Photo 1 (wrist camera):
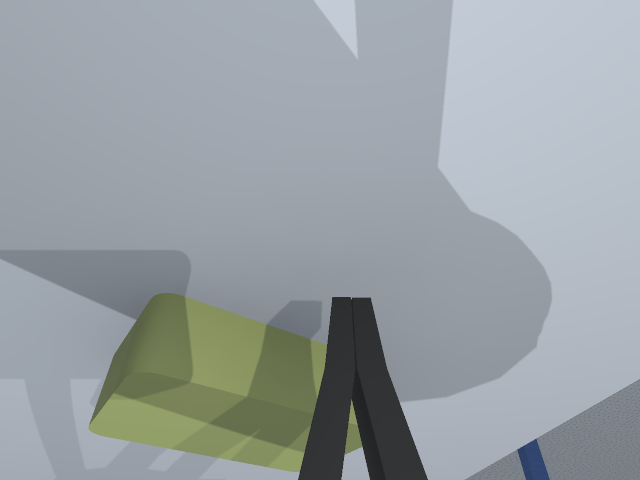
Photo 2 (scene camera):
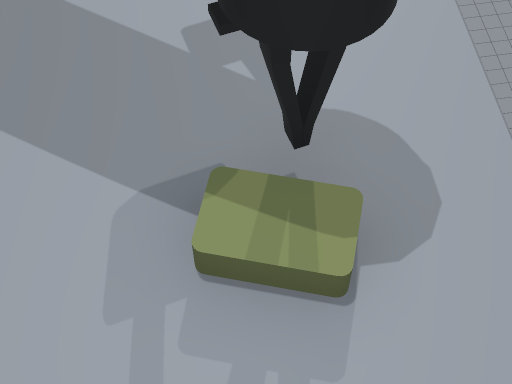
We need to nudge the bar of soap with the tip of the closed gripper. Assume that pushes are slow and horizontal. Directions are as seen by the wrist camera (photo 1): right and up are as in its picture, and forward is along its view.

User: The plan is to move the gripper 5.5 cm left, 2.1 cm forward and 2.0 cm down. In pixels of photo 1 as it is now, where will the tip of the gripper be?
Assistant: (162, 367)

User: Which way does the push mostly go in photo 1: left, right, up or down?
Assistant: left

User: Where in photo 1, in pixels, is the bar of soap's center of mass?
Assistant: (242, 396)

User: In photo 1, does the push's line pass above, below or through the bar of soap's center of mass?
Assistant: Above it

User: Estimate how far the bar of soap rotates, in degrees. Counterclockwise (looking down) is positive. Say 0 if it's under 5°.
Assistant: 29

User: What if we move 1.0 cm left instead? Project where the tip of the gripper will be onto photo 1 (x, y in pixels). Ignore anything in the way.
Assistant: (308, 314)

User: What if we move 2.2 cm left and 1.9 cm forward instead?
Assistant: (269, 303)

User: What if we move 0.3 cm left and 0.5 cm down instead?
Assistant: (337, 334)
